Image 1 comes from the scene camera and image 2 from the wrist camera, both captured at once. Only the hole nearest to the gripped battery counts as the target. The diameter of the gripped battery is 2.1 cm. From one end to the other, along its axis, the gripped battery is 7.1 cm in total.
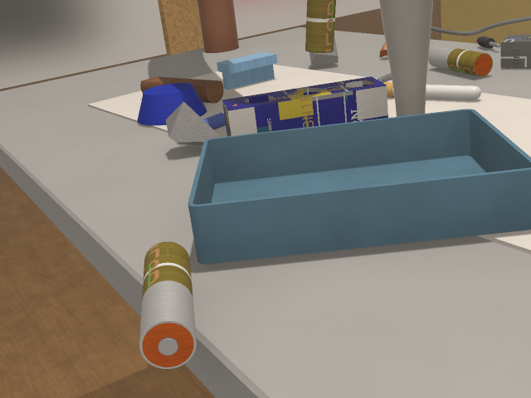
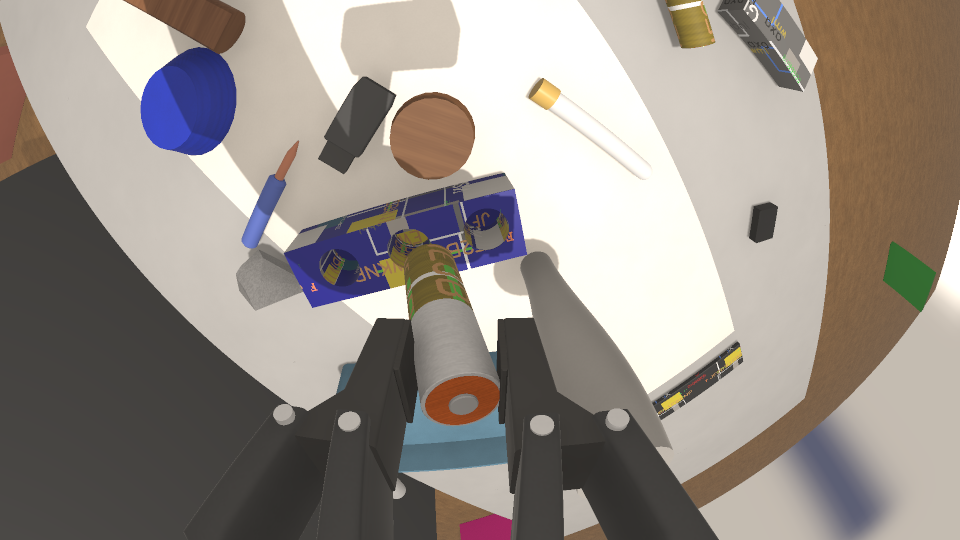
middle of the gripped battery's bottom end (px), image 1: (319, 50)
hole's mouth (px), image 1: (308, 91)
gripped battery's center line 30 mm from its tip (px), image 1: (321, 9)
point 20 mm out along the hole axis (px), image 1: (305, 65)
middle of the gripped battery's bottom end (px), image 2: (429, 266)
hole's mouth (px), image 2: (409, 249)
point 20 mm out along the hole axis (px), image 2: (406, 270)
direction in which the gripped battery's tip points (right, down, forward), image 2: [-0.24, -0.47, 0.85]
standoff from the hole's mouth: 28.4 mm
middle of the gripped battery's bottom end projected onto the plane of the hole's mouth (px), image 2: (431, 237)
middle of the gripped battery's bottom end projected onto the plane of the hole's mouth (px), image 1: (322, 88)
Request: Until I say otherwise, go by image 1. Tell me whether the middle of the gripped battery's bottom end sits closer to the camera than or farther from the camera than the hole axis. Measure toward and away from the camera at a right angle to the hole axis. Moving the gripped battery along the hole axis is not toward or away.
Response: farther
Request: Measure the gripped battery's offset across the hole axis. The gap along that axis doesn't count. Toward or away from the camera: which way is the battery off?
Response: Away from the camera
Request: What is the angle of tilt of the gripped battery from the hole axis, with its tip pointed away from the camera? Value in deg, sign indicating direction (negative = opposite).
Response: -1
